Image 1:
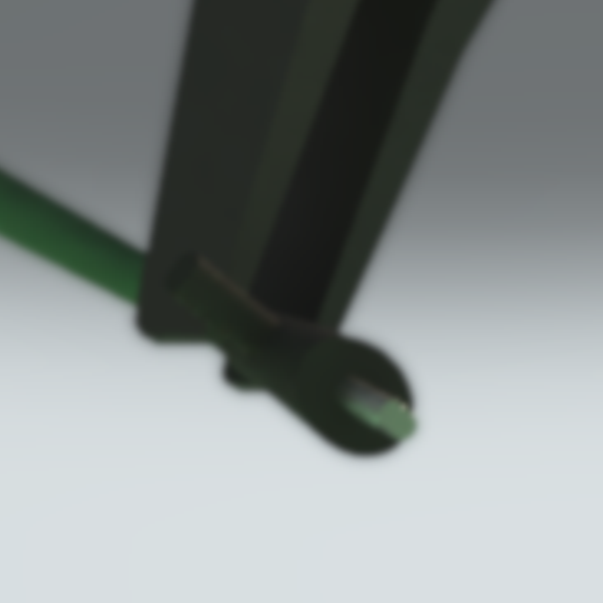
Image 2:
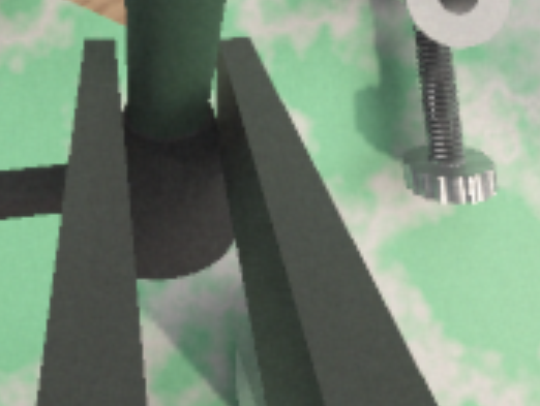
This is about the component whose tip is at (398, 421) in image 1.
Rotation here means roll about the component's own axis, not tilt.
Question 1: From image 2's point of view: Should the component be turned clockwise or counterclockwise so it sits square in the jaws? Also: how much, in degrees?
Clockwise, 6°
